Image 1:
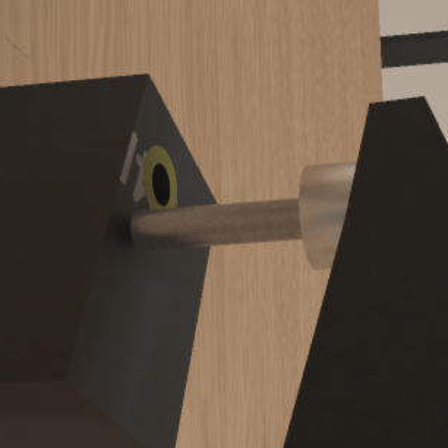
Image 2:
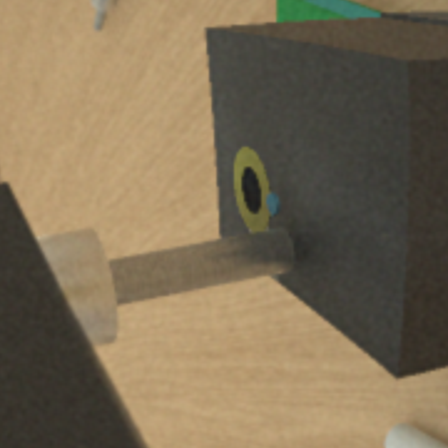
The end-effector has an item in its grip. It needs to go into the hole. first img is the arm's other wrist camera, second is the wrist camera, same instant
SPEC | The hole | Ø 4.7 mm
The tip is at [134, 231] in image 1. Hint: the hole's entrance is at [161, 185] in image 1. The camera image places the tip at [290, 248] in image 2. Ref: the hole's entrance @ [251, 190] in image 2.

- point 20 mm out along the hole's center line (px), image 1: [342, 171]
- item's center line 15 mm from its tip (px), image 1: [281, 220]
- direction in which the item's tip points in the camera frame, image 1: [-0.99, 0.07, 0.14]
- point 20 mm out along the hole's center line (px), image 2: [53, 221]
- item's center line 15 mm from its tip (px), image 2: [134, 278]
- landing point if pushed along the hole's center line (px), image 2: [292, 248]
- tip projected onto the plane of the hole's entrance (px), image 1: [132, 231]

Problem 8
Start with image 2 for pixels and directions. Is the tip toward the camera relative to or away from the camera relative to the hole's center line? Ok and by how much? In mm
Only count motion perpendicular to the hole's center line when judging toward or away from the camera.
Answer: 6.9 mm toward

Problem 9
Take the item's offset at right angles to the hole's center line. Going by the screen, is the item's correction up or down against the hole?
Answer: The correction is up on the screen.
